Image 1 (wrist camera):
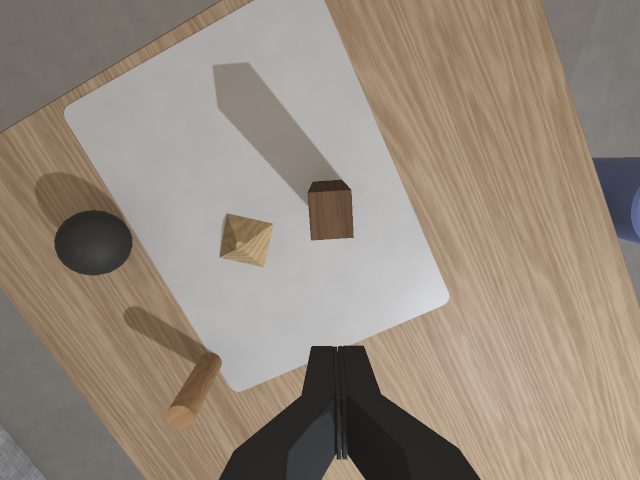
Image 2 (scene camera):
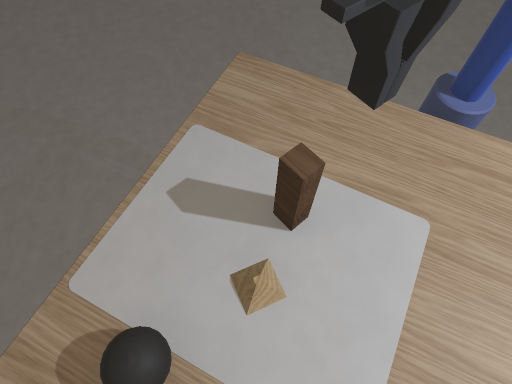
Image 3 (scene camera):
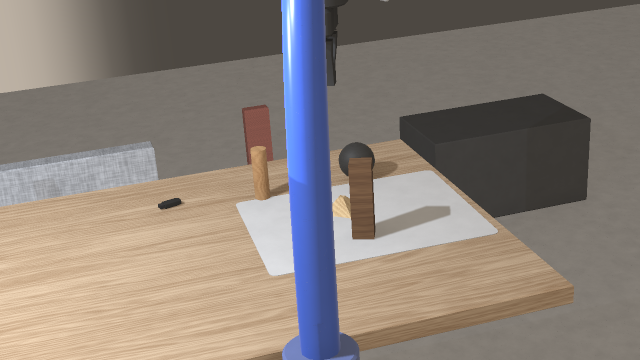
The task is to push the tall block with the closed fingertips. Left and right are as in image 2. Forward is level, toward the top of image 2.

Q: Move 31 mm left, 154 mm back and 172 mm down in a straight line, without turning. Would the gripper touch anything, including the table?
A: No.
